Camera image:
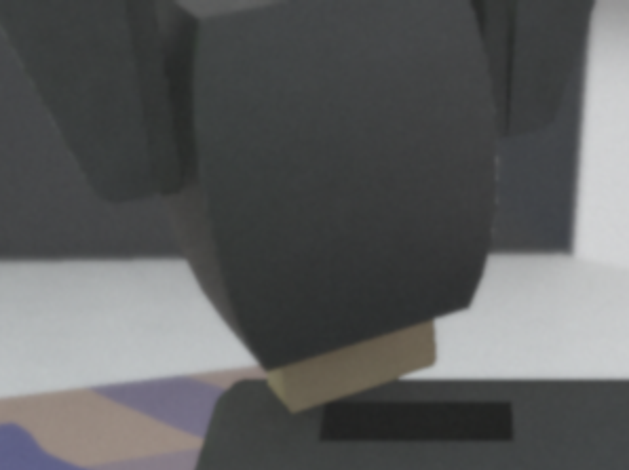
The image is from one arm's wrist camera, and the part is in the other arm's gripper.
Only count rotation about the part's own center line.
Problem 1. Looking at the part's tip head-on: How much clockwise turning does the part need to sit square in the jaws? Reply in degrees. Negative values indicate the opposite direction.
-3
